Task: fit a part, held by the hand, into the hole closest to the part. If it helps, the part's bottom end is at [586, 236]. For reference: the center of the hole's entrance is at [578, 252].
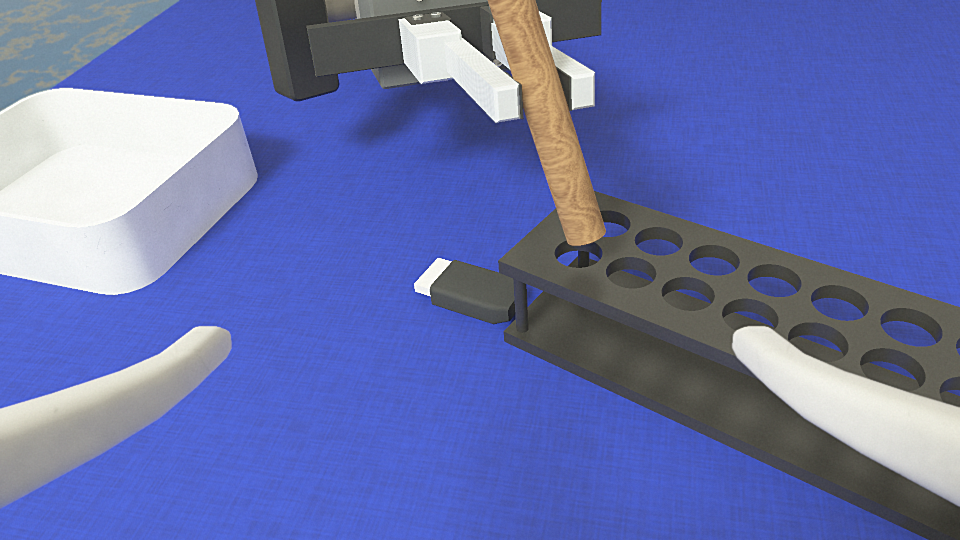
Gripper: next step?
Tilt the part's upper end 17.0° right and 14.0° to the near side, pivoting on its leading end. Move the part 3 mm left and 6 mm to the far side. Then push it straight in.
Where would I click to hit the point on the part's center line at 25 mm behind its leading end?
[566, 171]
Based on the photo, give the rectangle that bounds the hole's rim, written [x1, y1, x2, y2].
[554, 238, 602, 267]
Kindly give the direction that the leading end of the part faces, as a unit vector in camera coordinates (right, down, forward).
[0.33, 0.87, 0.37]
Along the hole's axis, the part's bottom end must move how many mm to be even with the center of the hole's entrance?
12 mm
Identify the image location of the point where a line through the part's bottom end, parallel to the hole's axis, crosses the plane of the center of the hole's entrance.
[586, 263]
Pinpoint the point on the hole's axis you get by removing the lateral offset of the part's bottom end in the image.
[578, 226]
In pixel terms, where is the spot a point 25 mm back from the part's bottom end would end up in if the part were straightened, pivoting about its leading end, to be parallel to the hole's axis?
[587, 176]
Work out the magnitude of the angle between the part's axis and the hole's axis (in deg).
21.9
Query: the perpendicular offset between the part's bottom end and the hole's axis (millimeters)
7
